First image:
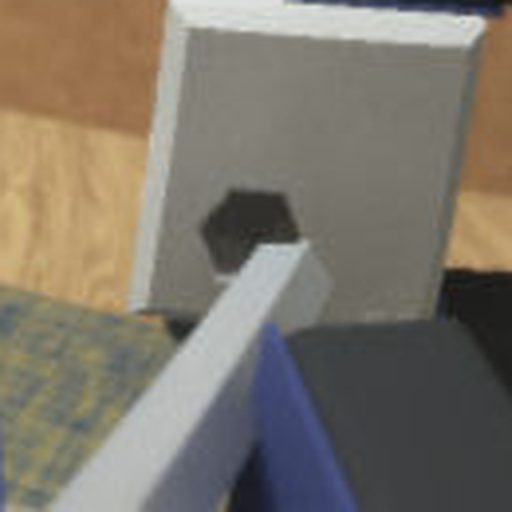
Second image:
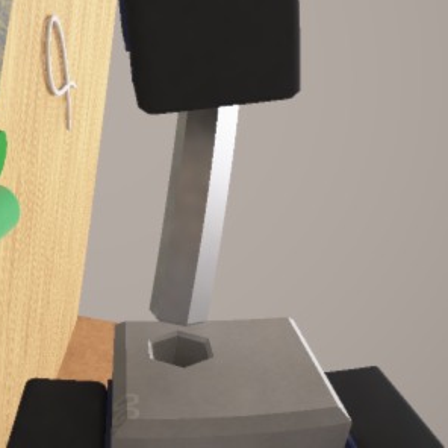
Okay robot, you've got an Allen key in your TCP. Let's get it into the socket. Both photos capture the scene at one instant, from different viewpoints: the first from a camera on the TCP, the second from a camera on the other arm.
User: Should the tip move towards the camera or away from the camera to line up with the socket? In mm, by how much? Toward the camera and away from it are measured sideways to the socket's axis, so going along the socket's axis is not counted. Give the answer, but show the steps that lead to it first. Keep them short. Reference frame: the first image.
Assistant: The first image: tip at (285, 282), socket at (250, 236)
The second image: tip at (177, 318), socket at (180, 348)
Let g be the gap along the axis, d the offset away from the first image's camera, and s the offset to the right in the first image
s ≈ 2.3 mm
In the first image it looks 3.8 mm out along the axis: 0.37 g + 0.93 d - 0.03 s = 3.8
In the second image it looks 3.6 mm out along the axis: 0.84 g - 0.21 d - 0.49 s = 3.6
Solving: g = 6.1 mm, d = 1.7 mm
Final answer: 1.7 mm towards

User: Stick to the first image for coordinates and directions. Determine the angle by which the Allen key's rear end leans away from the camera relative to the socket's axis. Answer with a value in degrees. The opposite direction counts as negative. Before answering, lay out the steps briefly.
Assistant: Tip at (285, 282)
30 mm back along its center line: (200, 416)
If it were straight, that would be at (306, 487)
The difference has a component of 74.3 px towards the camera
At about 14.89 px/mm, that's 74.3 / 14.89 = 5.0 mm
Its rear end leans asin(5.0 / 30) = 10° that way, so its tip points away from the camera
Final answer: -10

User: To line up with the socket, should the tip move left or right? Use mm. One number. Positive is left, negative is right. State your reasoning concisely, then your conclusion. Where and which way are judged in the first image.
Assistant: Tip at (285, 282), socket at (250, 236)
Gap along the axis ≈ 6.1 mm
Pushed straight in, it lands at (282, 252)
Its miss has a component of 29.8 px right
Scale that way ≈ 12.83 px/mm
Offset = 29.8 / 12.83 = 2.3 mm
Final answer: 2.3

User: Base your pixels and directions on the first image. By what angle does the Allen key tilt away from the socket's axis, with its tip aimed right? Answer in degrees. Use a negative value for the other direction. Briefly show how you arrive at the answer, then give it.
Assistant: Tip at (285, 282)
30 mm back along its center line: (200, 416)
If it were straight, that would be at (306, 487)
The difference has a component of 101.0 px left
At about 18.36 px/mm, that's 101.0 / 18.36 = 5.5 mm
Its rear end leans asin(5.5 / 30) = 11° that way, so its tip points right
Final answer: 11

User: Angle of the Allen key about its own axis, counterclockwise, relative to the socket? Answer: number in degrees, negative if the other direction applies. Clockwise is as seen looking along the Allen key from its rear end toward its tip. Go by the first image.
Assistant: 10

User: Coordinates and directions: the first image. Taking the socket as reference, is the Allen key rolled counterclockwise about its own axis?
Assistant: yes
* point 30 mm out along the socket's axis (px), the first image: (260, 416)
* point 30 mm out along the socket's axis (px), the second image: (196, 120)
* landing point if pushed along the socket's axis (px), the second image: (173, 359)

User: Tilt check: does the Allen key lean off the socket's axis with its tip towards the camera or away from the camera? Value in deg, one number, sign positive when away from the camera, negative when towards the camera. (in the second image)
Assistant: -14

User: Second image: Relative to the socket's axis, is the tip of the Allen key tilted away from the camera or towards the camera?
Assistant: towards
